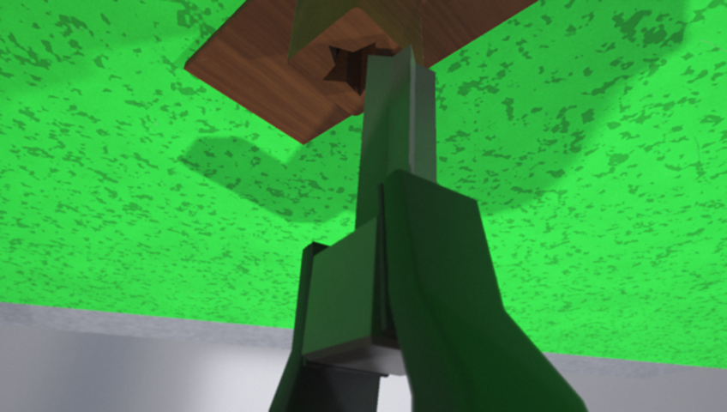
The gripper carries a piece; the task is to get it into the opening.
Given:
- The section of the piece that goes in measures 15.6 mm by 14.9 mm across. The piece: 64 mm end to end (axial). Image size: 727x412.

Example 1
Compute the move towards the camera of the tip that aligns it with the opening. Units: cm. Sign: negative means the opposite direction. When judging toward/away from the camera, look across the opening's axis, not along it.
-0.31
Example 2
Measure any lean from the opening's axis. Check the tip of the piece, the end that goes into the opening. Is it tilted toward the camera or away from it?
Toward the camera
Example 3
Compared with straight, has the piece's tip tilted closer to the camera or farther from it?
Closer to the camera.
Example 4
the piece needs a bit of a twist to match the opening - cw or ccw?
cw
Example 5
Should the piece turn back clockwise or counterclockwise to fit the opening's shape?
clockwise
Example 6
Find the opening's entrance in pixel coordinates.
(355, 68)
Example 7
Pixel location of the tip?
(398, 70)
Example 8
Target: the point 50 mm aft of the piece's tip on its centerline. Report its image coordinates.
(391, 281)
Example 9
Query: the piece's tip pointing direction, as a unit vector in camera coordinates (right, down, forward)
[0.06, -0.88, 0.47]
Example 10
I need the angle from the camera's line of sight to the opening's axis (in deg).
43°
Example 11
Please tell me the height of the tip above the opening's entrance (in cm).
0.38 cm
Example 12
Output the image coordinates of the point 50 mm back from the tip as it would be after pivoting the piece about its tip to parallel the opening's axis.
(402, 278)
